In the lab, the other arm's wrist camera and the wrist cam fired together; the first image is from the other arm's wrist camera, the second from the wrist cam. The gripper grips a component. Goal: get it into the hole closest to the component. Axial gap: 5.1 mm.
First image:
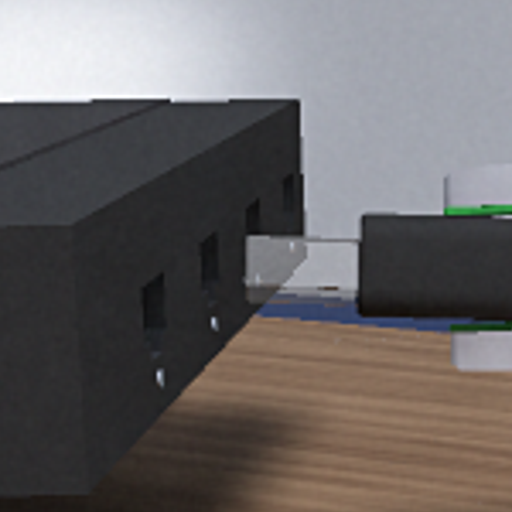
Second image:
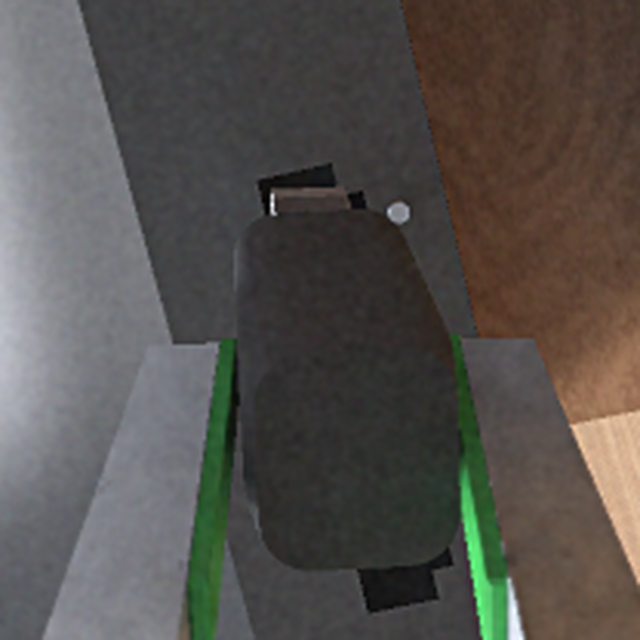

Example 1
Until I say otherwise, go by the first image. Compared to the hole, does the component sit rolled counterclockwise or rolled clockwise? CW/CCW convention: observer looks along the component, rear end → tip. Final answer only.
clockwise

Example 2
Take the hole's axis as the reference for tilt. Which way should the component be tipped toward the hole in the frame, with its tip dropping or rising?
dropping

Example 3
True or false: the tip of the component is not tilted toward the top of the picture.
False

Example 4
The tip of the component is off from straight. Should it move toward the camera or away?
away

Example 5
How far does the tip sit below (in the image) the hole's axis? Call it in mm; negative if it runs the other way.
0

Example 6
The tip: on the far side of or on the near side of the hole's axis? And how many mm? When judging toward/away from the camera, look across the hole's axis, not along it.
0 mm
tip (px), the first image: (247, 261)
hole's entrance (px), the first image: (210, 262)
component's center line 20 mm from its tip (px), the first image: (395, 266)
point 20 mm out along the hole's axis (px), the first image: (356, 259)
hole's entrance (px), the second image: (309, 231)
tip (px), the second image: (309, 250)
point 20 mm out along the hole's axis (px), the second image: (313, 329)
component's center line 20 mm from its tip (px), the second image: (326, 324)
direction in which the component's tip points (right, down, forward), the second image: [-0.03, -0.09, 1.00]
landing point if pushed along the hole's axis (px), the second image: (308, 228)
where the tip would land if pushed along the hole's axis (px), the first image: (210, 262)

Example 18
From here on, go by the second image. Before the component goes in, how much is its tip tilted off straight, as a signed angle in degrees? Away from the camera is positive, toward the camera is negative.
+7°
